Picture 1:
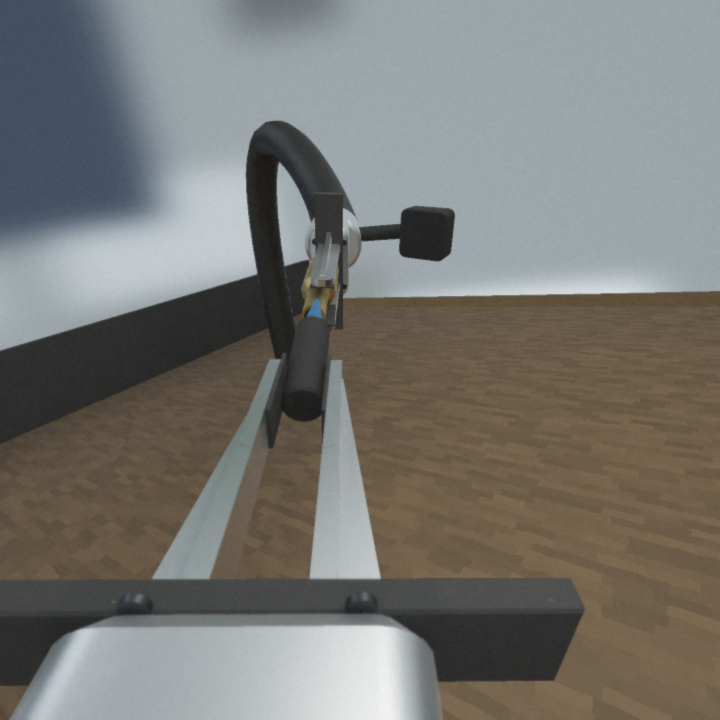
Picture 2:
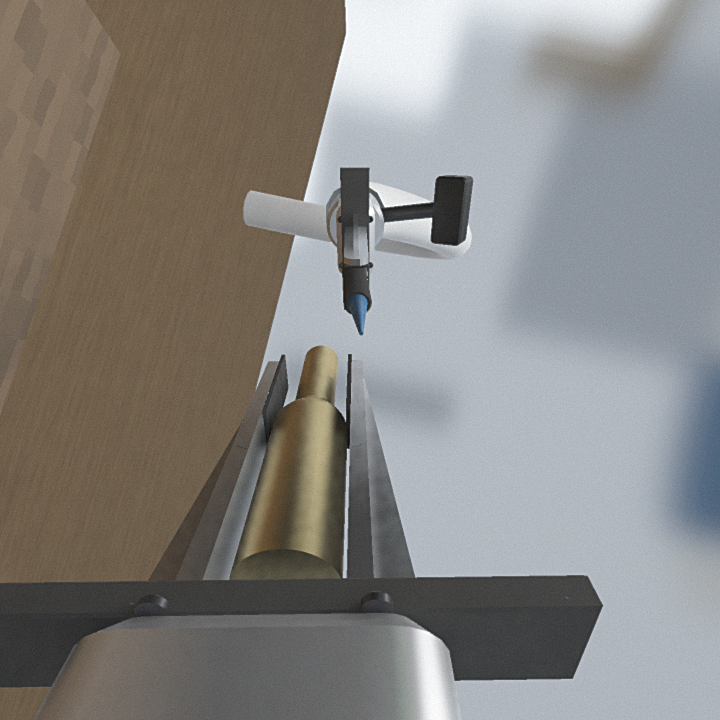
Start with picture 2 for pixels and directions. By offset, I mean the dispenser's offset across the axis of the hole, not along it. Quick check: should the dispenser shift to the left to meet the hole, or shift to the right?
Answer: It should shift to the left.
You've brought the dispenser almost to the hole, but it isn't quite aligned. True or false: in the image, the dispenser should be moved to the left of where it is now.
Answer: True
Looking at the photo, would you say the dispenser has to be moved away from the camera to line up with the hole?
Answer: Yes
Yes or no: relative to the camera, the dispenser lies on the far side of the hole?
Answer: No
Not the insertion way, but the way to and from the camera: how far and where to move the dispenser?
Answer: 5 mm farther from the camera
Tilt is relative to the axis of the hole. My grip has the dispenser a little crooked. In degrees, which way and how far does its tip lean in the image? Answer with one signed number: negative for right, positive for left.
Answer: -3°
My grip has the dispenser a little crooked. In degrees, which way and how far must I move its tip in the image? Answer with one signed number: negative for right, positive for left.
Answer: 3°
